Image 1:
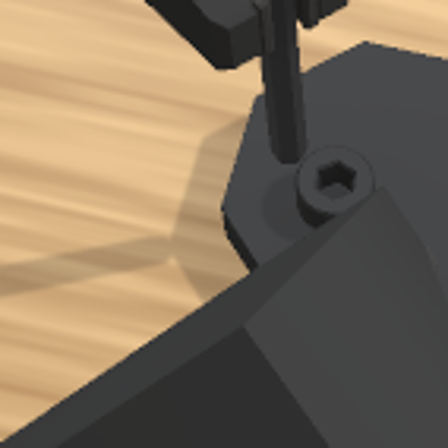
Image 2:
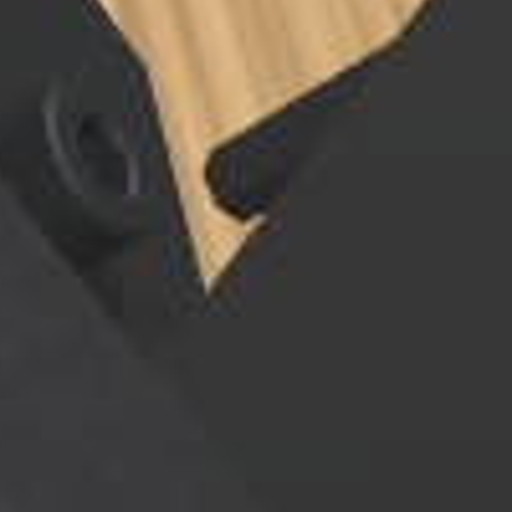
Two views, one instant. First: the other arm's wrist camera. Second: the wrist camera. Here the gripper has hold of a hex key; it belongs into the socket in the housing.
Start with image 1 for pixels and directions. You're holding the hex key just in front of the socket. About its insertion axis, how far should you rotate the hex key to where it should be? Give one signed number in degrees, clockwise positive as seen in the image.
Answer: -19.3°
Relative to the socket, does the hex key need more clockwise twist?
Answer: No.
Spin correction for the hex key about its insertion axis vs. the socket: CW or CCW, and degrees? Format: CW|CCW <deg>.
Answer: CCW 19.3
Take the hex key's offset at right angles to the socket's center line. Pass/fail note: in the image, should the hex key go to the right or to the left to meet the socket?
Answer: To the right
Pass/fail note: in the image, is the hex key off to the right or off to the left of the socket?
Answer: Off to the left
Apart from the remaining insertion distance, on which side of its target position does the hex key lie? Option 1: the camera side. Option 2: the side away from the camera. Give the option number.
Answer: 2
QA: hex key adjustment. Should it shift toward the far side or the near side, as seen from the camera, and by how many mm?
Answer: Near side, 1.4 mm
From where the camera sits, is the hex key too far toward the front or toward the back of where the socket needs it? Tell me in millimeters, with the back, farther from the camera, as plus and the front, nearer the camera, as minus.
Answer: +1.4 mm
